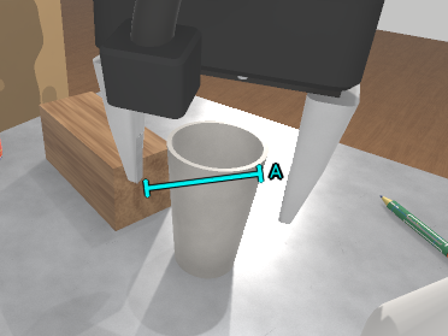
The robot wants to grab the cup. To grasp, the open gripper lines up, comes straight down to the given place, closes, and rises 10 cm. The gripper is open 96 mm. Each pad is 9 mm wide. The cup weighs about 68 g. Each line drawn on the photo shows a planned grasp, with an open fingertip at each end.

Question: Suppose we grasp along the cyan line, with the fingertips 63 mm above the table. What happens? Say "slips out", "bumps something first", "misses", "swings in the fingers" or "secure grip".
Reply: secure grip
